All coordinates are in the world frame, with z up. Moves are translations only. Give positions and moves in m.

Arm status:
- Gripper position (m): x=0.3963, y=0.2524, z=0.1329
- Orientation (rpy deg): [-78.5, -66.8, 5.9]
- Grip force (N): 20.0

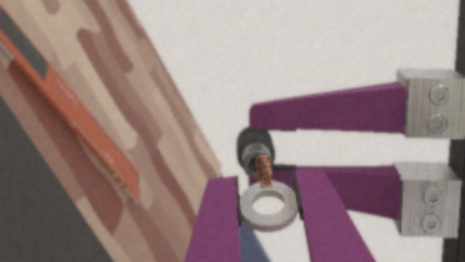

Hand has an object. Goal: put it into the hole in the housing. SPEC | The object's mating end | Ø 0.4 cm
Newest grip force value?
20.0 N
